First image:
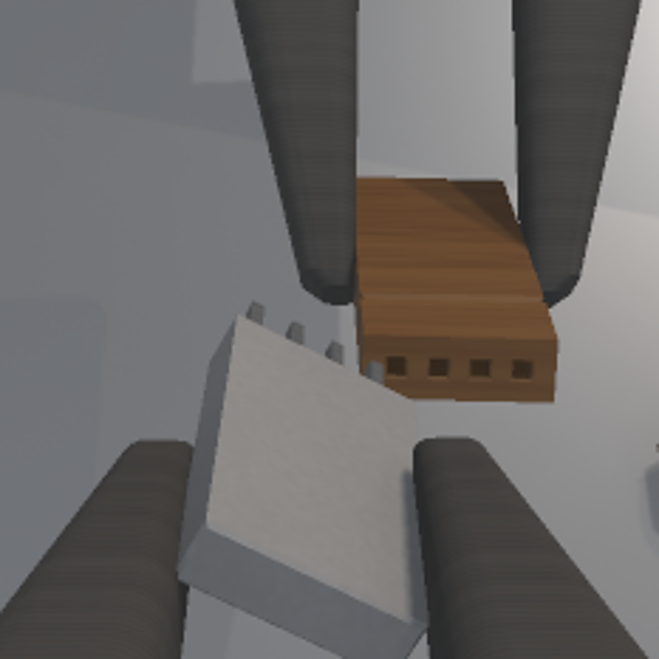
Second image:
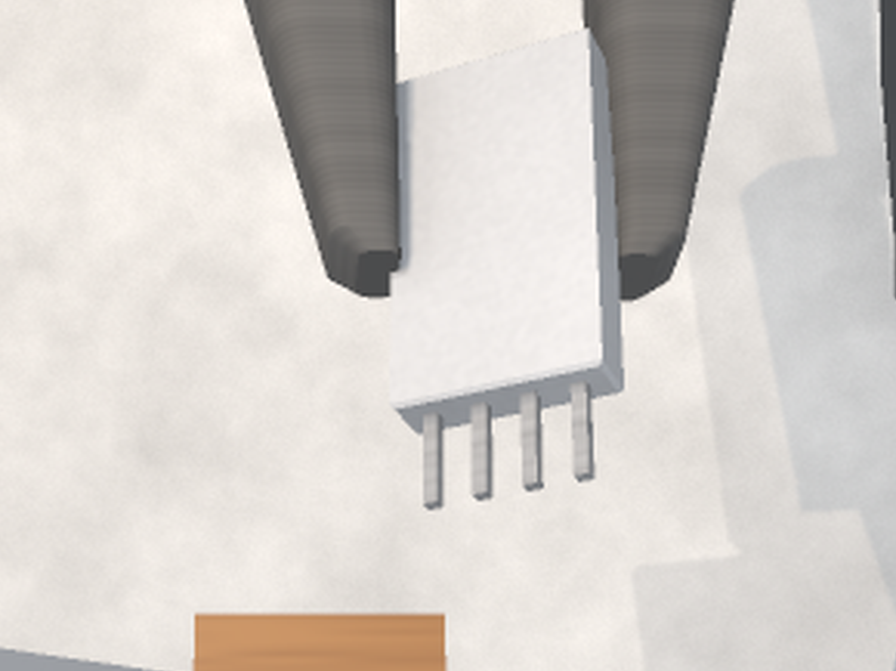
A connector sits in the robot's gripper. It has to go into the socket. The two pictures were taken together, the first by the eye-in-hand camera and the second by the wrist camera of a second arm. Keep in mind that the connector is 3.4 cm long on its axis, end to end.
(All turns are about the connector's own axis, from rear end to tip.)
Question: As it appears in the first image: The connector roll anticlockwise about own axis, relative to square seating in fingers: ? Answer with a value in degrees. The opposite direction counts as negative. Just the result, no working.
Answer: -28
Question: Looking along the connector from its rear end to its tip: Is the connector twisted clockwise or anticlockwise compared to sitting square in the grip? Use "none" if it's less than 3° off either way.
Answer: clockwise
